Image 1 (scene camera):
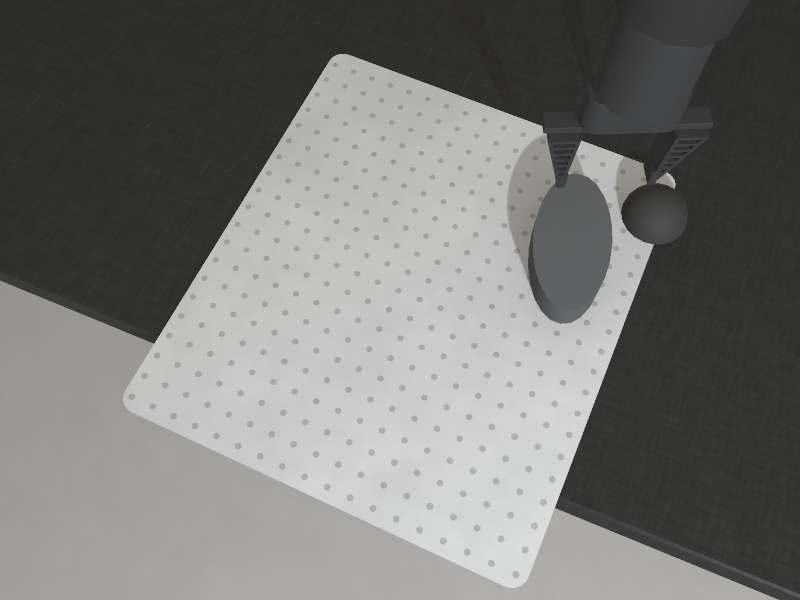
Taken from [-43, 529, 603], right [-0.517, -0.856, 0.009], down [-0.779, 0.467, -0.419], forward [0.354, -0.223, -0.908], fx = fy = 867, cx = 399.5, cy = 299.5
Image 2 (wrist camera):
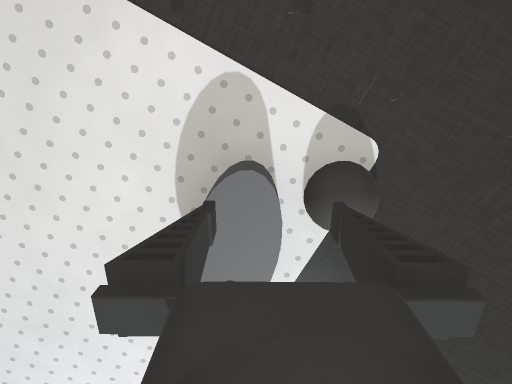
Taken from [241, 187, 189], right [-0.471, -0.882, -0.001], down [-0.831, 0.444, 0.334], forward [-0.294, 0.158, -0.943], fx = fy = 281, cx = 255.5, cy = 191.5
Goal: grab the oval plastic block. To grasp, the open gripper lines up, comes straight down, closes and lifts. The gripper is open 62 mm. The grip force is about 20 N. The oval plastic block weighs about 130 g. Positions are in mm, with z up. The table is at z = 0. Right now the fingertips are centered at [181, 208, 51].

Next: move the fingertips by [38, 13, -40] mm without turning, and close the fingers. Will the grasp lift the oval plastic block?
No

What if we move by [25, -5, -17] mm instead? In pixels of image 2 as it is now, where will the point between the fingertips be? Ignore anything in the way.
[259, 164]

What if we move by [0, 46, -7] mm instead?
[203, 245]
